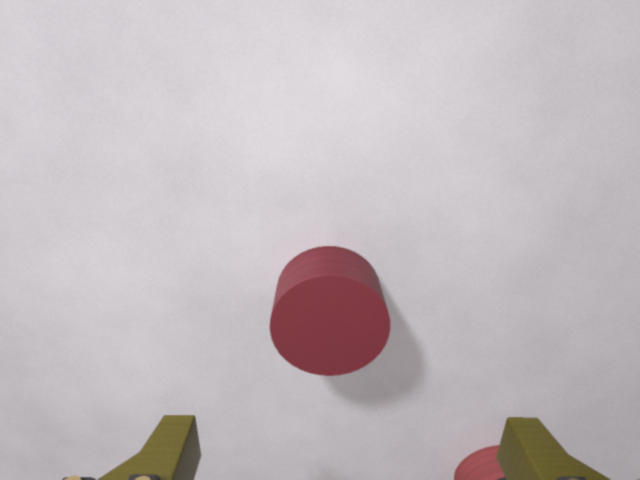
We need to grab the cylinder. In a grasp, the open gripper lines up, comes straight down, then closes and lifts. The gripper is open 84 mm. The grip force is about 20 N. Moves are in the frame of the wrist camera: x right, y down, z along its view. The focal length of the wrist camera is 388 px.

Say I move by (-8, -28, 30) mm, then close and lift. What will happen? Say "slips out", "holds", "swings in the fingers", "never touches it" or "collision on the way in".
holds

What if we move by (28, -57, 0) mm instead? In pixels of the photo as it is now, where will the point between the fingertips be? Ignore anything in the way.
(451, 230)

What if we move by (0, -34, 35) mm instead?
(342, 295)

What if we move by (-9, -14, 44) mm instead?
(317, 343)
